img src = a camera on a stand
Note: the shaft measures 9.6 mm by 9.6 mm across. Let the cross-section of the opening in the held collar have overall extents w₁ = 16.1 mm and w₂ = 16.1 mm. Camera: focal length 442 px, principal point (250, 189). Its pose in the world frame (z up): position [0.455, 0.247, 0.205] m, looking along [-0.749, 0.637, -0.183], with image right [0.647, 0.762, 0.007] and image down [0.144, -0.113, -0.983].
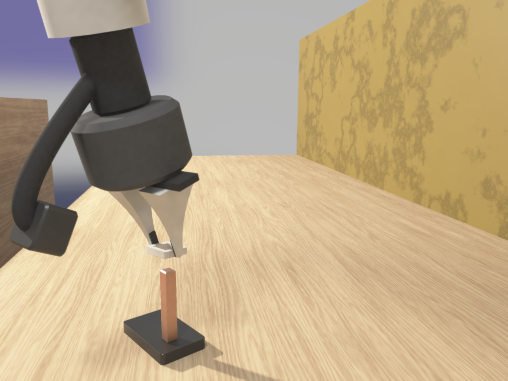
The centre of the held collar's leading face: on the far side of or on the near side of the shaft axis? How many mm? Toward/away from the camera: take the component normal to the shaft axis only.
Hard to tell from this view: probably between 1.0 mm to the far side and 11.0 mm to the far side. A closer look or another angle would help.

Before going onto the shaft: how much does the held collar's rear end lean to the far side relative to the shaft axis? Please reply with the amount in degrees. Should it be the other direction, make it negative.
2

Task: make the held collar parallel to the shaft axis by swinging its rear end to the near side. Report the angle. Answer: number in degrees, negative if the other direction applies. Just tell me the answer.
2

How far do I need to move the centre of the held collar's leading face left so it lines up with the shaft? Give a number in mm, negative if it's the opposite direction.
-0.6

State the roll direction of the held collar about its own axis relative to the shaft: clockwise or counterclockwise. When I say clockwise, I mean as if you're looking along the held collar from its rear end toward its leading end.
counterclockwise

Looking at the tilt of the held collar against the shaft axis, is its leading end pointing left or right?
left

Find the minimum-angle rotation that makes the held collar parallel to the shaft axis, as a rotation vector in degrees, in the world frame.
[4, 1, 0]

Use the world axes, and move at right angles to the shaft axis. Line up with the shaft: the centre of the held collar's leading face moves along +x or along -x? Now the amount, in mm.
5.3 mm +x

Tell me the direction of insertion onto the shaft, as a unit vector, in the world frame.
[0.00, 0.00, -1.00]

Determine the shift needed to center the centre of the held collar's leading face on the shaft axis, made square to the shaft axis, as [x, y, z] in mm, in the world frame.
[5.3, -2.2, 0.0]

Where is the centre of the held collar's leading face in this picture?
(166, 253)

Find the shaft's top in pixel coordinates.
(167, 269)

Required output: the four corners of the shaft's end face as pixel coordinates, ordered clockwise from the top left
(161, 269), (169, 267), (174, 270), (166, 272)

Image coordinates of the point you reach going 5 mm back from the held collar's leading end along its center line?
(166, 247)

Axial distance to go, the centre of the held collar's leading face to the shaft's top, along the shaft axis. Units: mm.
12.3 mm

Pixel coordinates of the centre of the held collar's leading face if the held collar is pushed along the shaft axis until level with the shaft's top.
(166, 267)
